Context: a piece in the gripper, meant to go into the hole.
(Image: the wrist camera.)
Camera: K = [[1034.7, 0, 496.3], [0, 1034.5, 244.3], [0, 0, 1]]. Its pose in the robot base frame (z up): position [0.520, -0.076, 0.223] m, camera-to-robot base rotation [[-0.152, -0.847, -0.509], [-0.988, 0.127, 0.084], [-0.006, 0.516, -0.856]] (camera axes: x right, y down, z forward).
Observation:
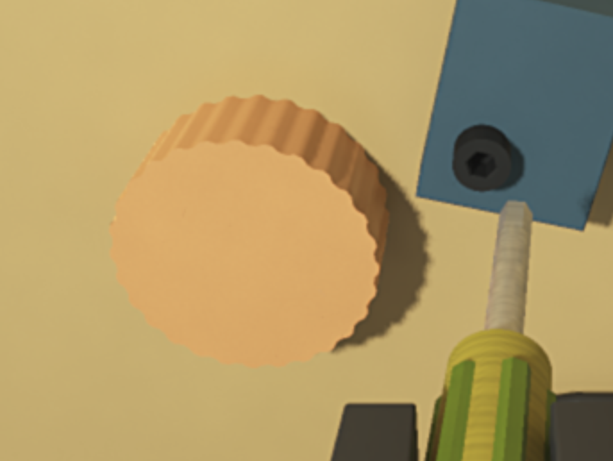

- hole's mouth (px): (481, 165)
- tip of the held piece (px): (516, 213)
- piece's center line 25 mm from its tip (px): (508, 289)
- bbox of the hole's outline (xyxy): [467, 153, 495, 178]
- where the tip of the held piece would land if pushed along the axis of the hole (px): (514, 136)
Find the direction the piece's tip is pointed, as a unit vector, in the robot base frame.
[-0.01, -0.06, -1.00]
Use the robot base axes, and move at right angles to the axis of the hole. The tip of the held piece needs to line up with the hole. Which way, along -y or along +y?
+y
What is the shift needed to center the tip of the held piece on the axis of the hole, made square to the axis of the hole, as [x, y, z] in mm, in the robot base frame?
[-5.8, 8.0, 0.0]
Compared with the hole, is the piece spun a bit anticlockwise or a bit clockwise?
anticlockwise
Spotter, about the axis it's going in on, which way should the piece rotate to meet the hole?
Clockwise
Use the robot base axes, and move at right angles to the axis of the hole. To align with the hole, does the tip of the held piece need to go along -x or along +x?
-x
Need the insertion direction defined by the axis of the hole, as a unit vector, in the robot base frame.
[0.00, 0.00, -1.00]
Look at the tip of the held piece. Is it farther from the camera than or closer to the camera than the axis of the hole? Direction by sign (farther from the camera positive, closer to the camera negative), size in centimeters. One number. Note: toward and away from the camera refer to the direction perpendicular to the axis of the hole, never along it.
-0.70
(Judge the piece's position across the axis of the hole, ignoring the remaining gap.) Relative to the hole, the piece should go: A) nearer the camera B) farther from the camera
B
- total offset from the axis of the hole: 0.99 cm
